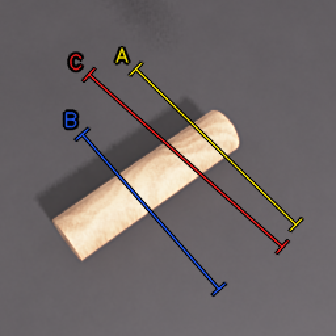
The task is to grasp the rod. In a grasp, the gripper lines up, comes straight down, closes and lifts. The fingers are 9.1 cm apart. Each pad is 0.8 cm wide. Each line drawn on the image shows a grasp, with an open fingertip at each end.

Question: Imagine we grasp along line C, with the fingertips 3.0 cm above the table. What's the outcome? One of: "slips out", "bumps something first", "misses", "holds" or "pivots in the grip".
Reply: misses
